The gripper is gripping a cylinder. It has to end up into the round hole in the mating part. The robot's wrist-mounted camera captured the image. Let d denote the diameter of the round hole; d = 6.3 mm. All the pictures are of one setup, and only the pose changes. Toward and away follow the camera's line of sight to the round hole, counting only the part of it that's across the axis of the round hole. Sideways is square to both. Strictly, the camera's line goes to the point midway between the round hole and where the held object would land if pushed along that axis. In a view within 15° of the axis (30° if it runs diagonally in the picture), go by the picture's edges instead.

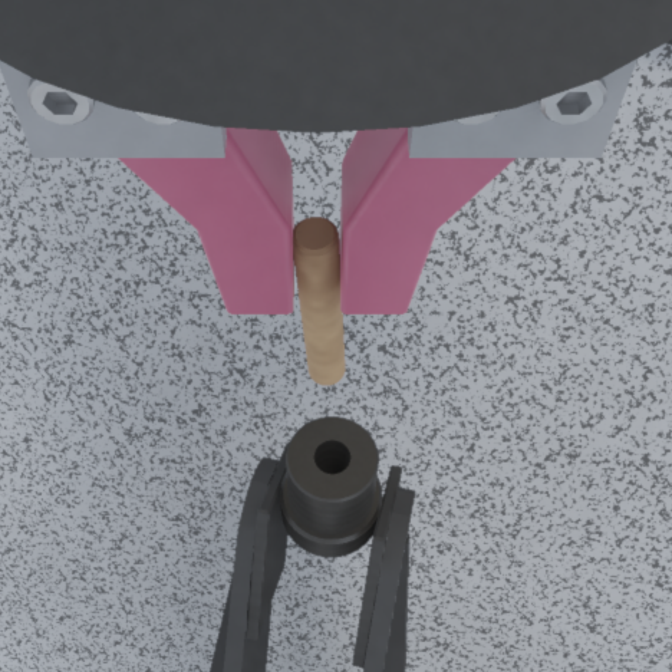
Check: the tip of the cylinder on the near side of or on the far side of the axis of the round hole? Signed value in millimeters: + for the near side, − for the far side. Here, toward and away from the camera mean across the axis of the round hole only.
-0.6
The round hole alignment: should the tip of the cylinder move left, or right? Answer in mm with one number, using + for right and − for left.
1.2
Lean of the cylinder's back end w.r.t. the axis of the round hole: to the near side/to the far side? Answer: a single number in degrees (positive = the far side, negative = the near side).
-5
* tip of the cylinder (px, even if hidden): (326, 370)
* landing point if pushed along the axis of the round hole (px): (325, 453)
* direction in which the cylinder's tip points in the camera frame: [0.05, 0.51, 0.86]
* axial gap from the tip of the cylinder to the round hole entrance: 28.4 mm

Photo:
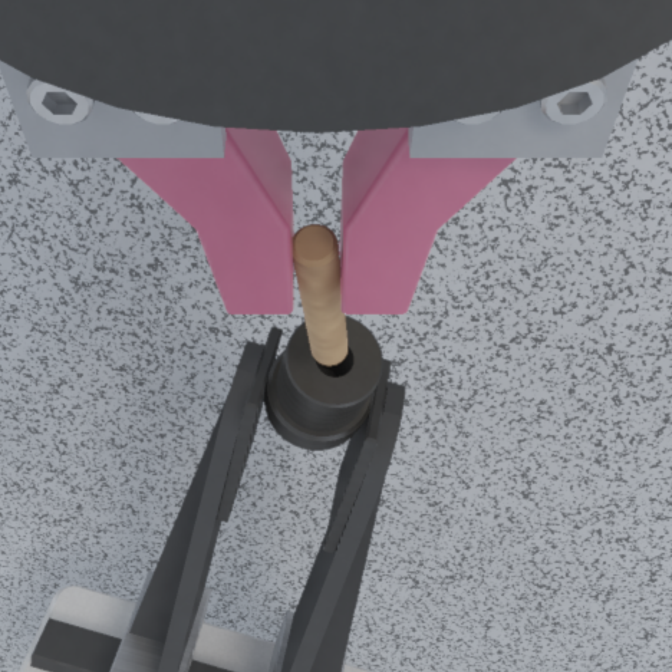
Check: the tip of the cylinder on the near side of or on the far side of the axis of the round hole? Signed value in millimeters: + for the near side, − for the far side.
3.2
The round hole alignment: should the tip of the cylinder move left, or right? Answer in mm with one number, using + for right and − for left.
1.3
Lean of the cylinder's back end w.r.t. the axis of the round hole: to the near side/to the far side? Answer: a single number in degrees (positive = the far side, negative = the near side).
-5
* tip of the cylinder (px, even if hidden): (329, 348)
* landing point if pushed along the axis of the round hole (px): (319, 372)
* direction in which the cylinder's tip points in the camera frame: [0.06, 0.40, 0.92]
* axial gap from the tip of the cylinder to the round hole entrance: 11.3 mm

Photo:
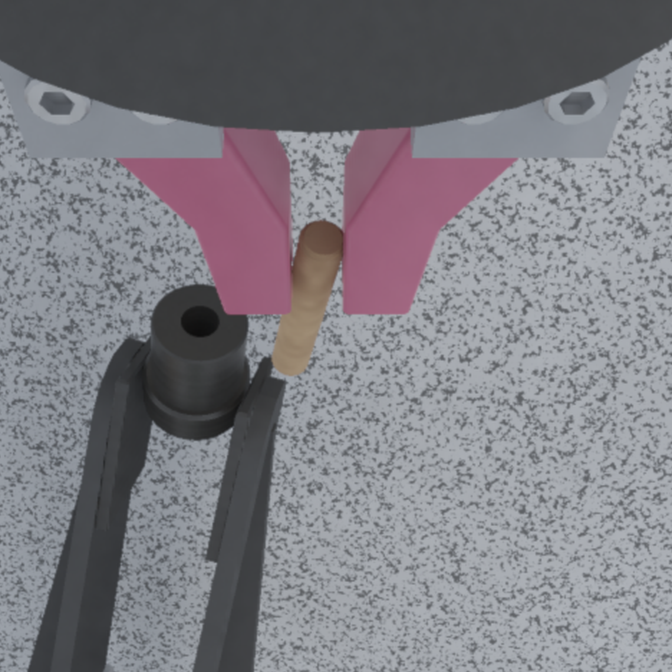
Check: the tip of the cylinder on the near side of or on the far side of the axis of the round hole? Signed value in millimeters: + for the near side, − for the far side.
12.5
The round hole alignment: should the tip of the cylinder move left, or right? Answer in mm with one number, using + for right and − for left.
-14.5
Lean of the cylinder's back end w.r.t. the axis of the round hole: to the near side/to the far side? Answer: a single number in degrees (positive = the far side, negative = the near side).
-10
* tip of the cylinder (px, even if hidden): (290, 360)
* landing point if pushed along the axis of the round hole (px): (282, 397)
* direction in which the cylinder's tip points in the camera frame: [-0.13, 0.46, 0.88]
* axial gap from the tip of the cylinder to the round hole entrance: 10.9 mm

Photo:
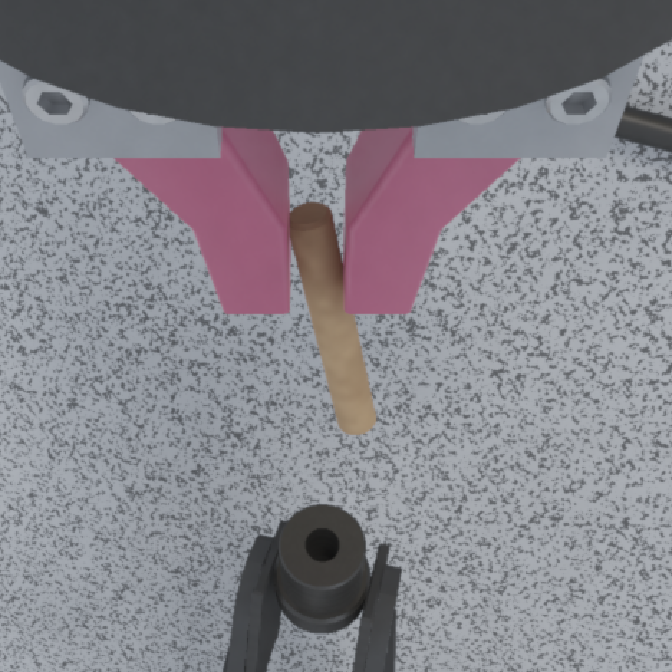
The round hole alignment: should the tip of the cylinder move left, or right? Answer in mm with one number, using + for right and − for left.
-4.7
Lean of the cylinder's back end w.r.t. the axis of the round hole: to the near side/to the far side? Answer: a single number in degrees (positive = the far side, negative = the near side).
14
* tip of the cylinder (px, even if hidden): (357, 422)
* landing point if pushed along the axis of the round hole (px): (348, 545)
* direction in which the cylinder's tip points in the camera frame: [0.19, 0.77, 0.62]
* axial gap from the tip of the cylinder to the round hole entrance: 48.3 mm

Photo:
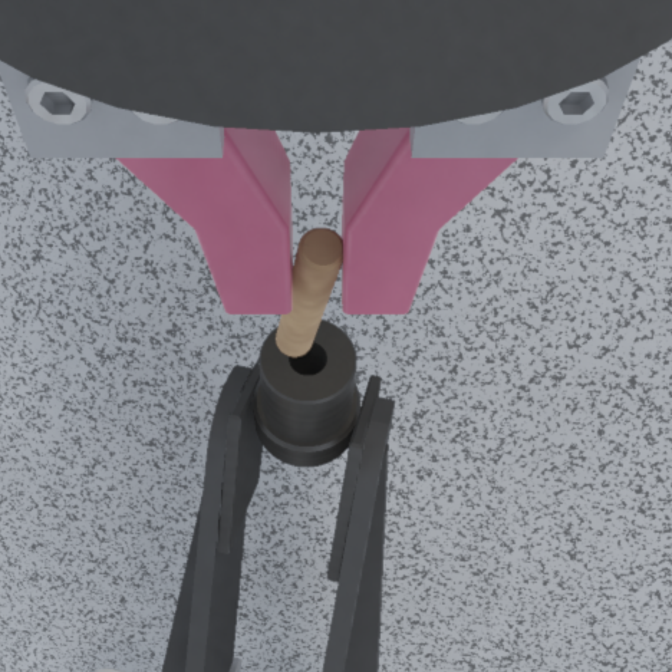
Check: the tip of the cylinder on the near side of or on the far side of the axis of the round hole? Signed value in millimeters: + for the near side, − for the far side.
3.7
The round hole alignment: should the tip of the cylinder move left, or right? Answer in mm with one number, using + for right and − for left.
2.2
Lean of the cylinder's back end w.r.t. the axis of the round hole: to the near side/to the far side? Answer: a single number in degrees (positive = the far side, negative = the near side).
-13
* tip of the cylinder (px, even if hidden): (293, 340)
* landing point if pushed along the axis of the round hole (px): (294, 378)
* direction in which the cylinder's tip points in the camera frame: [-0.11, 0.35, 0.93]
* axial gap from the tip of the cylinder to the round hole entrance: 12.7 mm

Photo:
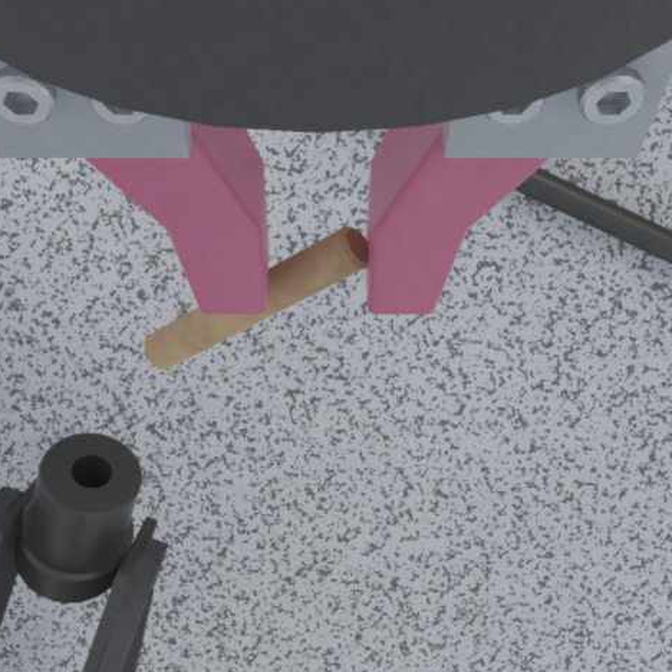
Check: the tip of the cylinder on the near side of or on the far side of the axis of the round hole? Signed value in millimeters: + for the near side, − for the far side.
0.7
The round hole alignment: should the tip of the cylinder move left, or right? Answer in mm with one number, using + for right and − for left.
-4.6
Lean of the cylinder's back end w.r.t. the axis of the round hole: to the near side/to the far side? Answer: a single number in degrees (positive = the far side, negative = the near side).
-10
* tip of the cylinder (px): (157, 352)
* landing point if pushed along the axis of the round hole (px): (120, 481)
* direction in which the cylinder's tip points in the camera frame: [-0.74, 0.39, 0.54]
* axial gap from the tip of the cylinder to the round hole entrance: 30.0 mm
